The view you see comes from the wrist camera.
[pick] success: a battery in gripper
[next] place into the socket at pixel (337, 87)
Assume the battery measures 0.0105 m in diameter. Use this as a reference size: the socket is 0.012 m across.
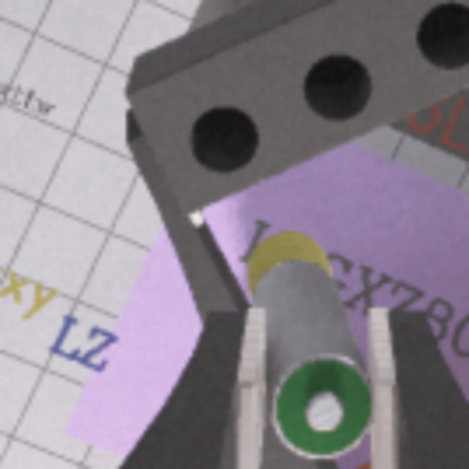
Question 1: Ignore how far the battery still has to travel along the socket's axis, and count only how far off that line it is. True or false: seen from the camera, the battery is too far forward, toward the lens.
False
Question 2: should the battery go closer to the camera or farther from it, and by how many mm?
closer to the camera, 5.2 mm
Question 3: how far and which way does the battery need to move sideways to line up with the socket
11.2 mm right
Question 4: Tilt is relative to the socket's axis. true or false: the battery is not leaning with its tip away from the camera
false
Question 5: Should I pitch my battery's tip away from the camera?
No.
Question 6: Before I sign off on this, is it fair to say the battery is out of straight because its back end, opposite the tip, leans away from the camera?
No
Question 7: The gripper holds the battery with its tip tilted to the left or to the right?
The tip is tilted to the left.
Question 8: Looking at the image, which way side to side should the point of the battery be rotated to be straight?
Right
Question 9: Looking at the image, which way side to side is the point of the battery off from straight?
Left
